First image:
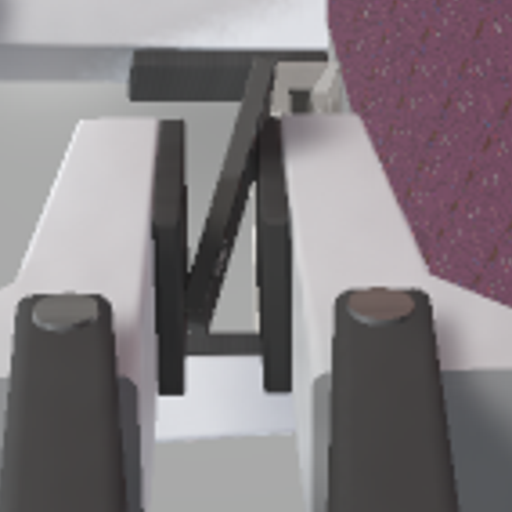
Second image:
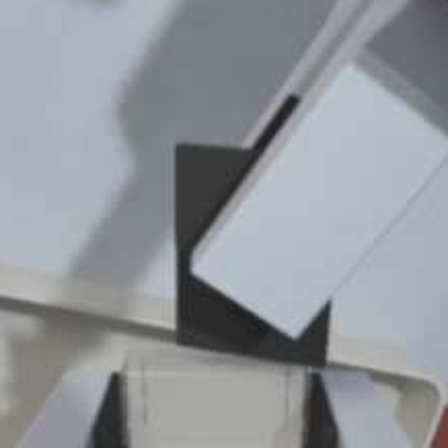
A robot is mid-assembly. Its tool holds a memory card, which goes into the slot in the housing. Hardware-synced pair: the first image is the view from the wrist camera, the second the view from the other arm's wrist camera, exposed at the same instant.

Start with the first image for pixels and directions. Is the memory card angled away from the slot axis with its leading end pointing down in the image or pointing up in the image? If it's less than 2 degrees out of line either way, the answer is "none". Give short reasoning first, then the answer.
Leading end at (228,231)
30 mm back along its center line: (229,185)
If it were straight, that would be at (240,179)
The difference has a component of 5.3 px down in the image
At about 10.83 px/mm, that's 5.3 / 10.83 = 0.5 mm
Its back end leans asin(0.5 / 30) = 1° that way, so its leading end points up in the image
So: none
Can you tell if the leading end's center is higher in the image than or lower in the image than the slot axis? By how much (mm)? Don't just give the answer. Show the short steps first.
Leading end at (228,231), slot at (305,191)
Gap along the axis ≈ 5.3 mm
Pushed straight in, it lands at (227,238)
Its miss has a component of 47.3 px down in the image
Scale that way ≈ 8.56 px/mm
Offset = 47.3 / 8.56 = 5.5 mm
So: 5.5 mm lower
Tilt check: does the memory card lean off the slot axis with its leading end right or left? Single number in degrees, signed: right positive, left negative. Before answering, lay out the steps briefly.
Leading end at (228,231)
30 mm back along its center line: (229,185)
If it were straight, that would be at (240,179)
The difference has a component of 11.5 px left
At about 10.9 px/mm, that's 11.5 / 10.9 = 1.1 mm
Its back end leans asin(1.1 / 30) = 2° that way, so its leading end points right
So: 2
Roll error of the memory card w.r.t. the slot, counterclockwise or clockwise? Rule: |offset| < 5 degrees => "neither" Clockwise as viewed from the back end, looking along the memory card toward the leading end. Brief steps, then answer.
Across its leading end, its midline runs from (219,228) to (237,234)
Matched to the slot, that would run from (219,231) to (238,231)
So it's rolled about 18° clockwise
So: Clockwise
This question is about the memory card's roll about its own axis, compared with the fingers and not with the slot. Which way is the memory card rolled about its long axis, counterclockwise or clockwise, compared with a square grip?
Clockwise
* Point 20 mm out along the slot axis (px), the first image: (322,155)
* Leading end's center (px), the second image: (249,355)
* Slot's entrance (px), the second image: (215,360)
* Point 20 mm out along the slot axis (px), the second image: (215,247)
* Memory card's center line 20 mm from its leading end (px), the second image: (254,232)
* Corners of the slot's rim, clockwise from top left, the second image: (143,357), (287,357), (289,364), (141,364)
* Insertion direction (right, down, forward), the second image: [0.00, 0.92, 0.39]
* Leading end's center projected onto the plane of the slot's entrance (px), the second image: (249,385)
